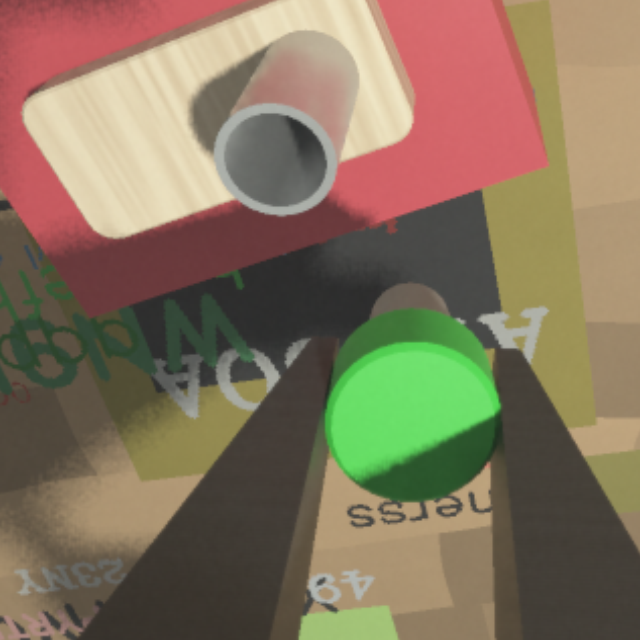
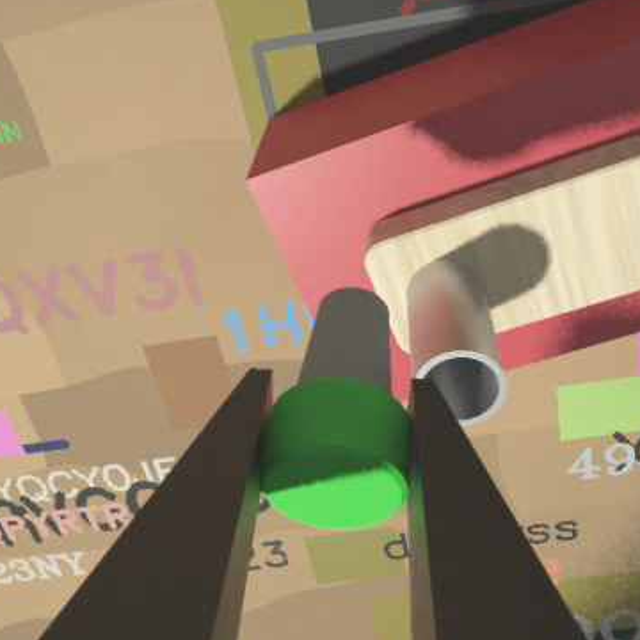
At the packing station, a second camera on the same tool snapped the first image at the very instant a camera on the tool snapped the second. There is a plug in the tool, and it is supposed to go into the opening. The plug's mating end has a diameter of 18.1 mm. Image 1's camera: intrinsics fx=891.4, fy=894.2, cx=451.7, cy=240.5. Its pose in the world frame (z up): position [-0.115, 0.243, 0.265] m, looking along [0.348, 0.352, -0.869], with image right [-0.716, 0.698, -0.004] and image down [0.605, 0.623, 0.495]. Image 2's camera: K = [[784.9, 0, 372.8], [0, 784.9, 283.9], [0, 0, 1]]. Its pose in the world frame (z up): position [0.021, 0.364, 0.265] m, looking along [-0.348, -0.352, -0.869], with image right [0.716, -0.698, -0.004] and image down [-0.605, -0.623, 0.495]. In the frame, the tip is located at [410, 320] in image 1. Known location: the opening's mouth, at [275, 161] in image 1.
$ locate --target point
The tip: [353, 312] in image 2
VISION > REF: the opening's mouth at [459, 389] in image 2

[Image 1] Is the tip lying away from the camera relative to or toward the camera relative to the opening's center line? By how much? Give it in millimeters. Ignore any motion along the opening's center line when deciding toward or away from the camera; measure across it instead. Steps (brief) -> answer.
Image 1: tip at [410, 320], opening at [275, 161]
Image 2: tip at [353, 312], opening at [459, 389]
Let g be the gap along the axis, d the offset away from image 1's camera, and s the offset to the right in image 1
s ≈ 30.5 mm
In image 1 it looks 17.6 mm out along the axis: 0.45 g + 0.87 d - 0.18 s = 17.6
In image 2 it looks -18.6 mm out along the axis: 0.61 g - 0.72 d - 0.32 s = -18.6
Solving: g = 10.5 mm, d = 21.1 mm
Answer: 21.1 mm away
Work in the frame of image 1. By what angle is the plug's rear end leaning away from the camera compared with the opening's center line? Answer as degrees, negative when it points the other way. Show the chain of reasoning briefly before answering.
If it were straight, the plug would be seen about 35° from end-on
It's seen about 21° from end-on
Its rear end leans 35 - 21 = 14° toward the camera, so its tip points away from the camera
Answer: -14
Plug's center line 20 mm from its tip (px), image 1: [411, 363]
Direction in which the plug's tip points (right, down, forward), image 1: [-0.06, -0.27, 0.96]
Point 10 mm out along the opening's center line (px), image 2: [463, 416]
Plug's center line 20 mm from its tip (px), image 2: [344, 388]
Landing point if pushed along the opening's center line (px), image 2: [354, 287]
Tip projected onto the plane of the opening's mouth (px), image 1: [412, 289]
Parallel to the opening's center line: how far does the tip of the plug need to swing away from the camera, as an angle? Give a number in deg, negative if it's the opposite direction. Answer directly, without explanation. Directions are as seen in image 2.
14
